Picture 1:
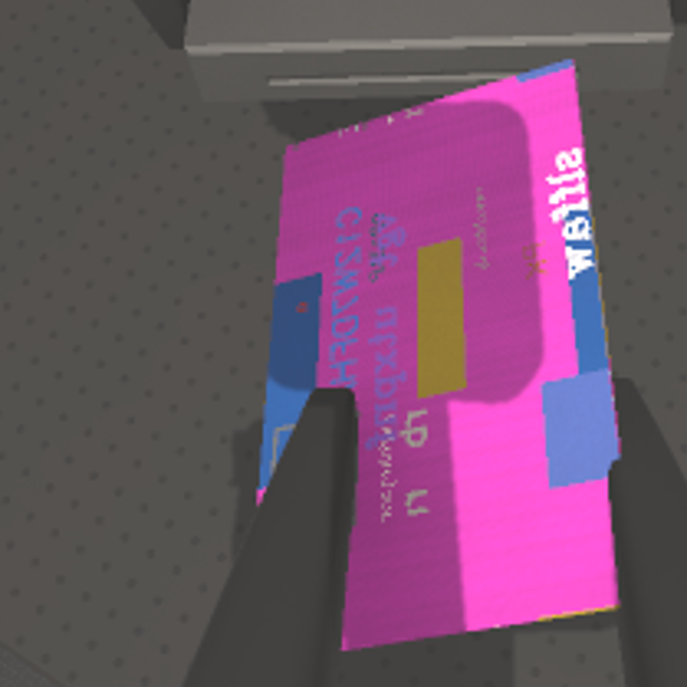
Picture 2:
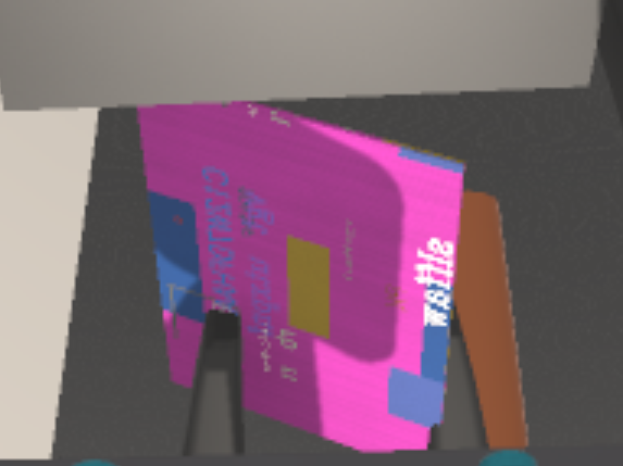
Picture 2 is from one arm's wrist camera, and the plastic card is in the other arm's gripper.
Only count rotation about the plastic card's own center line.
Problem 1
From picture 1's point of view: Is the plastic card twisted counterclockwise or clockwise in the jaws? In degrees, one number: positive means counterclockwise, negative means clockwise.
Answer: 22.9
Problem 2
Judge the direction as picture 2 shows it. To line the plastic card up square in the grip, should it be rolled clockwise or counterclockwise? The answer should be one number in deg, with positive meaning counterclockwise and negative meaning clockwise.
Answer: 22.9
